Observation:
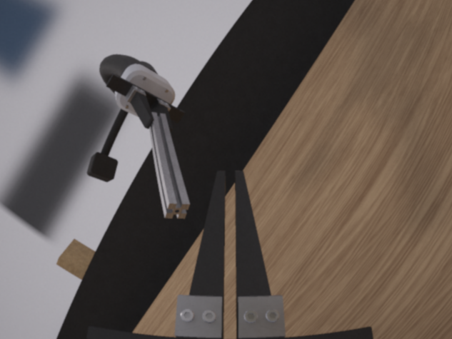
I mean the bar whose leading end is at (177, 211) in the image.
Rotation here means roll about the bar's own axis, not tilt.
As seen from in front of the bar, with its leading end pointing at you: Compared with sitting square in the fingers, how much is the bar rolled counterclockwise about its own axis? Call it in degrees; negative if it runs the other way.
21
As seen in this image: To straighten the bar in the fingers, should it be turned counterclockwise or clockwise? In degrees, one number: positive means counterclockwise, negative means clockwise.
-21
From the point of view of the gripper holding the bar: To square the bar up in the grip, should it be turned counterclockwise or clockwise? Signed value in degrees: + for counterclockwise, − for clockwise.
21
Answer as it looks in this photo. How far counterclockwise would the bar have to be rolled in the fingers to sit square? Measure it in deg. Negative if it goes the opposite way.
-21
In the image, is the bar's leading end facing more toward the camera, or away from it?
Toward
